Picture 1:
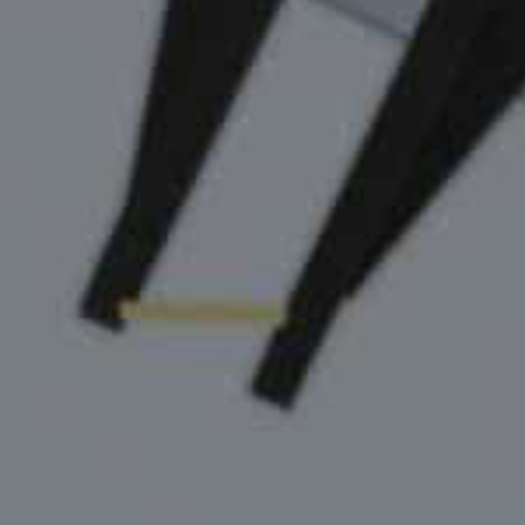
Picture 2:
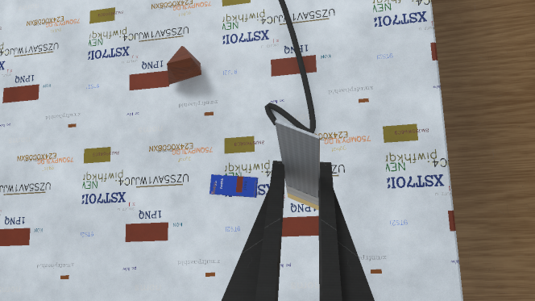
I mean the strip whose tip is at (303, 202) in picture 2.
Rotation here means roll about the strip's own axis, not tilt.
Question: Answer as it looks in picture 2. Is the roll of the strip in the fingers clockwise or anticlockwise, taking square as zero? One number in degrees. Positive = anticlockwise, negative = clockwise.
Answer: -22
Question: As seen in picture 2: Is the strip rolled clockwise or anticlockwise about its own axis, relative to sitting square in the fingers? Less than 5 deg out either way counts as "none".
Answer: Clockwise
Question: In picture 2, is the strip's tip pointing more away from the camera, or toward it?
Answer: Away
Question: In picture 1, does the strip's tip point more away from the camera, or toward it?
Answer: Toward
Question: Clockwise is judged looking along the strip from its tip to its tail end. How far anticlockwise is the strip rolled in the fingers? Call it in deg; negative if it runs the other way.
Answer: 22
